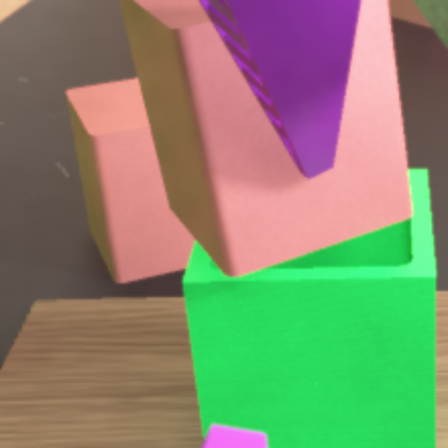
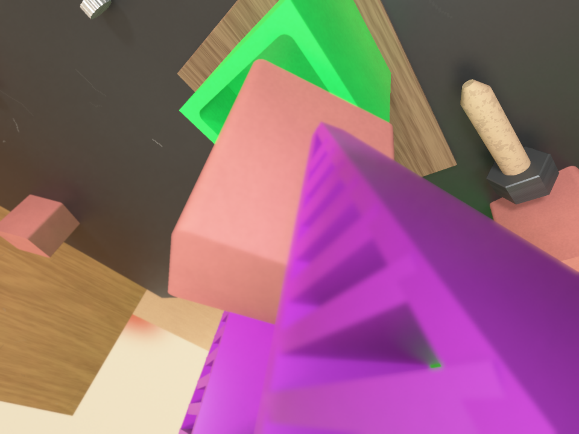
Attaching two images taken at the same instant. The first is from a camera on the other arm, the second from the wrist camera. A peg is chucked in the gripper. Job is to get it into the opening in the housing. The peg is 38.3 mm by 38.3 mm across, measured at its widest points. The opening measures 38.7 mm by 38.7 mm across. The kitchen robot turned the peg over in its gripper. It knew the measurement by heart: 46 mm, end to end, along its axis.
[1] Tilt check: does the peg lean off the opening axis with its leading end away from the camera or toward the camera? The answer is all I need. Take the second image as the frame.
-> Toward

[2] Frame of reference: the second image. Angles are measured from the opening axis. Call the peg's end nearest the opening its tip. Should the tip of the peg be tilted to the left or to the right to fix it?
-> The tip should be tilted to the right.

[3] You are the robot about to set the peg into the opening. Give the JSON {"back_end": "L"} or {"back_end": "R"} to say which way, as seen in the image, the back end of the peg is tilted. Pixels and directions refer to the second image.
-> {"back_end": "R"}

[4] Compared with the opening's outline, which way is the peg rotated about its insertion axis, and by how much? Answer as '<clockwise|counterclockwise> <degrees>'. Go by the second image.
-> counterclockwise 26.5

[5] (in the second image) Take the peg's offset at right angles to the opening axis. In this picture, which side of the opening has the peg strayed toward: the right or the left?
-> It has strayed toward the right.

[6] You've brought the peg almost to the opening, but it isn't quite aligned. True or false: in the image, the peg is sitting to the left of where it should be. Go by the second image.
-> False
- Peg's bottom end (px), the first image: (287, 209)
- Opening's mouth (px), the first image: (315, 220)
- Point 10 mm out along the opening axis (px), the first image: (313, 176)
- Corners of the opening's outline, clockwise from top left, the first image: (231, 181), (408, 177), (413, 266), (207, 270)
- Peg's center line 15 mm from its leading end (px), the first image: (274, 139)
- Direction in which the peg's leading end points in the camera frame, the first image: [0.11, 0.86, 0.49]
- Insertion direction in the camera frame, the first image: [0.01, 0.87, 0.50]
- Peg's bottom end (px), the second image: (298, 147)
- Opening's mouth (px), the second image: (280, 131)
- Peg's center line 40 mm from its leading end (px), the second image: (269, 273)
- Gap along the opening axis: 5 mm
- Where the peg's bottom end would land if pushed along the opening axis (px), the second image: (302, 137)
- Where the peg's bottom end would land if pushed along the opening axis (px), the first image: (288, 232)

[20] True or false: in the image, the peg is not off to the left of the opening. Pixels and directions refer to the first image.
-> False

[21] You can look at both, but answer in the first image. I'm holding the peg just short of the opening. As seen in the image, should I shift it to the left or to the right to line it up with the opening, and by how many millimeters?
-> To the right, 6 mm

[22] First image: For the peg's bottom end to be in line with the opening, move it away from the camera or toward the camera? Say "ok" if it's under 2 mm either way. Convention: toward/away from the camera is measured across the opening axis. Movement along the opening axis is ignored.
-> Away

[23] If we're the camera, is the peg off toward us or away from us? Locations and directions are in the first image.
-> toward us
